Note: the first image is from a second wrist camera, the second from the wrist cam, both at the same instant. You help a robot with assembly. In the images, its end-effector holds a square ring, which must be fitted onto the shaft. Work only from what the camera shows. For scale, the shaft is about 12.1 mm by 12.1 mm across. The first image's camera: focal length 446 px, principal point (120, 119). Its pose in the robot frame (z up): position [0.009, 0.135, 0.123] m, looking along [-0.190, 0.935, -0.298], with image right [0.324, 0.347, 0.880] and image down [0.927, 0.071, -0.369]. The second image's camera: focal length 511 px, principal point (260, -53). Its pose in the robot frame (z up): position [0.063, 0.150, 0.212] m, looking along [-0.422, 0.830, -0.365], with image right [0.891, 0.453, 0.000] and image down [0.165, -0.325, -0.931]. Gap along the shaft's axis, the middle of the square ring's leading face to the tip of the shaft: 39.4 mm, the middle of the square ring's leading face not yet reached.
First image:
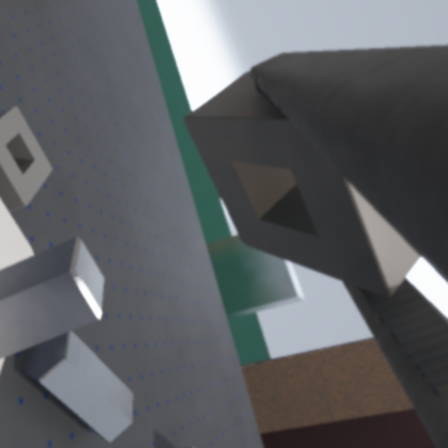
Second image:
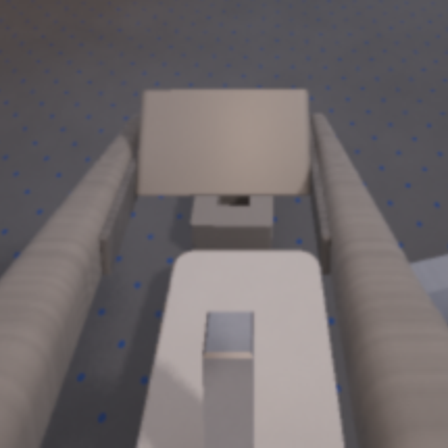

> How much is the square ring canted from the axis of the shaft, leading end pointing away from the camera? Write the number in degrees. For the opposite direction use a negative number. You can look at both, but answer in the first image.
-29

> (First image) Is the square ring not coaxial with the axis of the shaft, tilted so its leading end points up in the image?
no

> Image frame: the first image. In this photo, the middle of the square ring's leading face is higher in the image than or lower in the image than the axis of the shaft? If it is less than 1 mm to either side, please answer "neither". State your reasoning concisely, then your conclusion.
Leading end at (273, 196), shaft at (90, 274)
Gap along the axis ≈ 39.4 mm
Pushed straight on, it lands at (91, 273)
Its miss has a component of 1.1 px up in the image
Scale that way ≈ 5.11 px/mm
Offset = 1.1 / 5.11 = 0.2 mm
Answer: neither

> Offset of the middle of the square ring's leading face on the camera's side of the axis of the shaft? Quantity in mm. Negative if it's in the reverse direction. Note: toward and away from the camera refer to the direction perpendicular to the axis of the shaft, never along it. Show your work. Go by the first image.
The first image: leading end at (273, 196), shaft at (90, 274)
The second image: leading end at (227, 188), shaft at (229, 331)
Let g be the gap along the axis, d the offset away from the first image's camera, and s the offset downward in the first image
s ≈ -0.2 mm
In the first image it looks 37.4 mm out along the axis: 0.94 g + 0.33 d = 37.4
In the second image it looks 0.2 mm across the axis (right is positive): 0.58 d + 0.81 s = 0.2
Solving: g = 39.6 mm, d = 0.6 mm
Answer: -0.6

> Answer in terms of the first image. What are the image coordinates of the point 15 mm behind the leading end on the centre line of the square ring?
(318, 154)

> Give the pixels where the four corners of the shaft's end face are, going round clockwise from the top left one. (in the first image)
(81, 239), (104, 278), (101, 312), (75, 270)

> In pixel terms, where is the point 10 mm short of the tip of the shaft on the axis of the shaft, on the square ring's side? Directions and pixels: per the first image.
(135, 256)

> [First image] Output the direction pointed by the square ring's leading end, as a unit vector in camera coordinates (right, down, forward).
[-0.76, 0.52, -0.39]

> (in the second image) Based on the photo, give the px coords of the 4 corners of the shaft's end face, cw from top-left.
(209, 311), (251, 311), (250, 352), (205, 352)

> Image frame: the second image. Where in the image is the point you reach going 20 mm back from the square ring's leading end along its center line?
(229, 97)

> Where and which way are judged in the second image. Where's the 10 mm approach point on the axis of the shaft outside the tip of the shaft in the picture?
(228, 297)

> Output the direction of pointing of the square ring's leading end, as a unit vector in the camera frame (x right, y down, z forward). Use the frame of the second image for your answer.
[0.00, 0.94, -0.35]

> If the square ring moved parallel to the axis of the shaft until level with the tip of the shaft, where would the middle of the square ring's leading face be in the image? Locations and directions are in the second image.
(229, 328)

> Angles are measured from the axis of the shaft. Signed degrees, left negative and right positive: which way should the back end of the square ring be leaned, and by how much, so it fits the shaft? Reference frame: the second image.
-2°

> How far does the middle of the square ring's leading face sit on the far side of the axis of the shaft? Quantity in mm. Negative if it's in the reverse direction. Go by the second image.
0.7
